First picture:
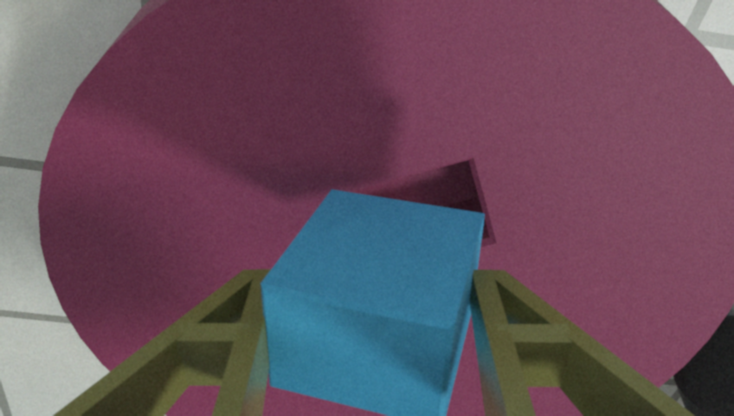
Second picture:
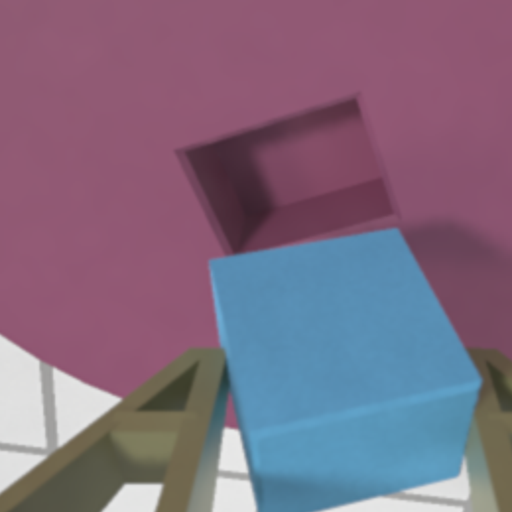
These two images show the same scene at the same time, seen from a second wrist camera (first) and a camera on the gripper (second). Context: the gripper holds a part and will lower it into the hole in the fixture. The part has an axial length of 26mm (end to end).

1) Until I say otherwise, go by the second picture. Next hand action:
Swing the part's rear end 18° left and 6° to the near side, pivoting on its leading end. Roll it 18° counterclockwise, as seen from its rear end. Shift the part 3 mm left and 7 mm to the near side. Then guide it straight in.
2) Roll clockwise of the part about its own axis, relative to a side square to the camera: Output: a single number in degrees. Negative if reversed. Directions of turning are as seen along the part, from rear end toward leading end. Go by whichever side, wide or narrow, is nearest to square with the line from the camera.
14
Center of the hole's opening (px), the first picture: (413, 221)
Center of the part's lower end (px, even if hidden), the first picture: (404, 246)
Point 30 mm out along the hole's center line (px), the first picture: (426, 356)
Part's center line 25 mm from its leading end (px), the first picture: (353, 357)
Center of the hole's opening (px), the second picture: (291, 186)
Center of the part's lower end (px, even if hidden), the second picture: (305, 291)
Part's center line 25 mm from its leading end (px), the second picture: (366, 455)
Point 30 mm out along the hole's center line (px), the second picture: (270, 320)
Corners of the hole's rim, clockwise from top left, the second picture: (182, 154), (356, 100), (394, 217), (234, 261)
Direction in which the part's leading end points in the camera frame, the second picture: [-0.27, -0.65, 0.71]
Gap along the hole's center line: 15 mm
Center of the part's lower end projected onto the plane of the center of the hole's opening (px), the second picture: (311, 231)
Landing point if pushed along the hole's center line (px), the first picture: (400, 189)
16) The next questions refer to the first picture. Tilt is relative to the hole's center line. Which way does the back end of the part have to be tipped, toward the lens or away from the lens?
Away from the lens
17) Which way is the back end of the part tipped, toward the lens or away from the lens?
Toward the lens
